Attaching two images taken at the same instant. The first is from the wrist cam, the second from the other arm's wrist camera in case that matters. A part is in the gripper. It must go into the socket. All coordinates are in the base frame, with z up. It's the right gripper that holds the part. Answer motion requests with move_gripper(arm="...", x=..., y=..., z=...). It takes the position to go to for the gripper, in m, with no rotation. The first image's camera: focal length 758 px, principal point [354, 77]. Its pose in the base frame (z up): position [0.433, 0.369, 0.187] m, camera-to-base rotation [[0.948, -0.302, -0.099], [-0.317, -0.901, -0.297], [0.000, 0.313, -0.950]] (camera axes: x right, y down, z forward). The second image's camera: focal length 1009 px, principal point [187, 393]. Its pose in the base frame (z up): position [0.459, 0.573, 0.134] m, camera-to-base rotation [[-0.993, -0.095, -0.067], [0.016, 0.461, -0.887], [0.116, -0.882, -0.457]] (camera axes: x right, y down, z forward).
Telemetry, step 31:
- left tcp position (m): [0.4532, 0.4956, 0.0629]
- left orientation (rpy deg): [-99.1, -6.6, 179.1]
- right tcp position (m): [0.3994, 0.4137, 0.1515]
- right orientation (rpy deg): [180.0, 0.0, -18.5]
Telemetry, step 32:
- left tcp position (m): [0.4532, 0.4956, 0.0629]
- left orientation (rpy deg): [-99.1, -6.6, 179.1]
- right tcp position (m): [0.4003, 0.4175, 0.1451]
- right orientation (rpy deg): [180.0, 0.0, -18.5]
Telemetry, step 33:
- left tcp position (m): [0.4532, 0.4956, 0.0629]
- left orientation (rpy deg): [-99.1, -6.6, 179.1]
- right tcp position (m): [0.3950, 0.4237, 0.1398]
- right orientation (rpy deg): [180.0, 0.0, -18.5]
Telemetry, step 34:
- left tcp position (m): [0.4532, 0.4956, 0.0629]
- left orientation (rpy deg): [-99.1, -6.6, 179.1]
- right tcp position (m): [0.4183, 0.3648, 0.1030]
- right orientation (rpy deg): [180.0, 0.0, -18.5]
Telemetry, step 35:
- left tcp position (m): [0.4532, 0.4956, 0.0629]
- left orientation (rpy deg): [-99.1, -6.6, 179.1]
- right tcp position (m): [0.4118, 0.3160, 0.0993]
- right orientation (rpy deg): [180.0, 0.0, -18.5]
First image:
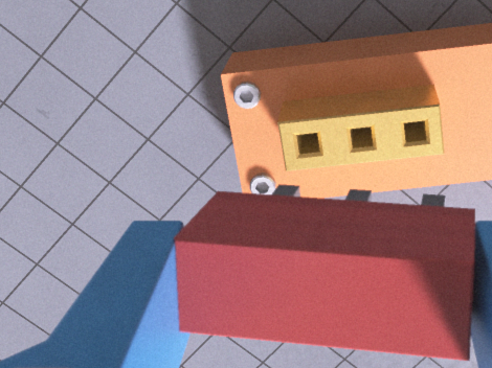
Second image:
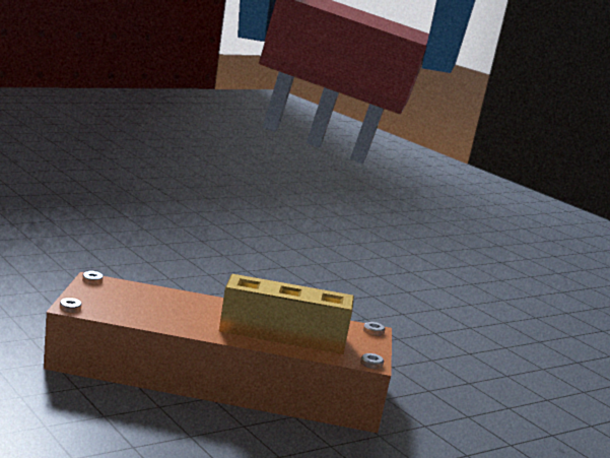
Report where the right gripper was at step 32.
[0.4003, 0.4175, 0.1451]
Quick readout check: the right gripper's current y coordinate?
0.3160
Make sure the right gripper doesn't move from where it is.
move_gripper(arm="right", x=0.4118, y=0.3160, z=0.0993)
